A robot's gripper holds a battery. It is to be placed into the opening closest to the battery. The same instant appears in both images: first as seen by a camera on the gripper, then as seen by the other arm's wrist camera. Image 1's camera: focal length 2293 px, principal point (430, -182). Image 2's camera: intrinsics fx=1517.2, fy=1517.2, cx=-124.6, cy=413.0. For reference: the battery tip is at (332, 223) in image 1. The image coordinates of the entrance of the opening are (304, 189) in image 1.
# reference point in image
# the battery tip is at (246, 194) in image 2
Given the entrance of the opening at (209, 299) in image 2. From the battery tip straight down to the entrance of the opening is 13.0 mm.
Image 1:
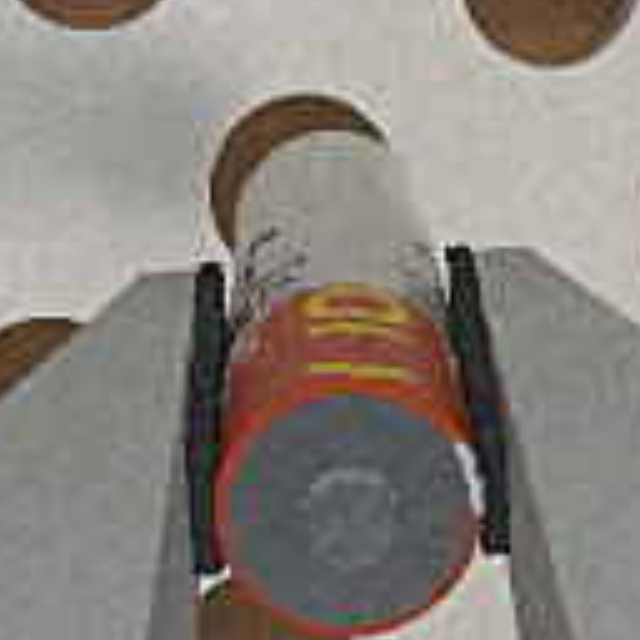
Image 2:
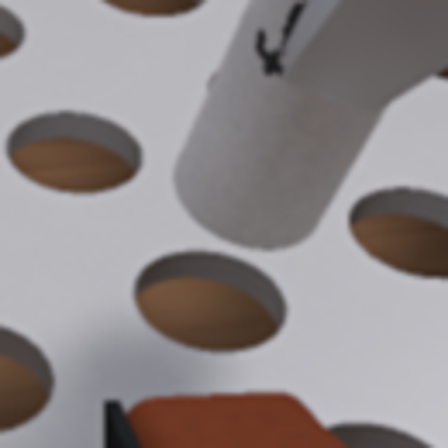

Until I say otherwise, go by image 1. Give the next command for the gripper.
Tilt the battery's tail end 7 degrees to the right and 9 degrees toward the top of the picture, pivoting on its tip. Shift the battery 0.9 mm toward the top of the picture. Then push it straight in.

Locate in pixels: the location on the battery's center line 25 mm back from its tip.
(339, 343)

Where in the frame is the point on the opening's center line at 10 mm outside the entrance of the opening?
(321, 206)

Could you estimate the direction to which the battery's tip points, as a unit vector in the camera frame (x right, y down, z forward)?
[-0.06, -0.13, 0.99]

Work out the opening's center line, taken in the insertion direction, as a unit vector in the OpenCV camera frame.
[-0.19, 0.03, 0.98]

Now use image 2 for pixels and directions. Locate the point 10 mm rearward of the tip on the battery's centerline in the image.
(286, 116)

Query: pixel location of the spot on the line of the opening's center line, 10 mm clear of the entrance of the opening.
(229, 220)

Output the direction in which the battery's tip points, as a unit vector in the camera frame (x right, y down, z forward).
[-0.15, 0.56, 0.82]

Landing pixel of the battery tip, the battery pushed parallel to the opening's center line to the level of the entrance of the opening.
(219, 298)

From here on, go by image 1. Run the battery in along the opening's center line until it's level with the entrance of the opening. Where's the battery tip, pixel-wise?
(309, 201)
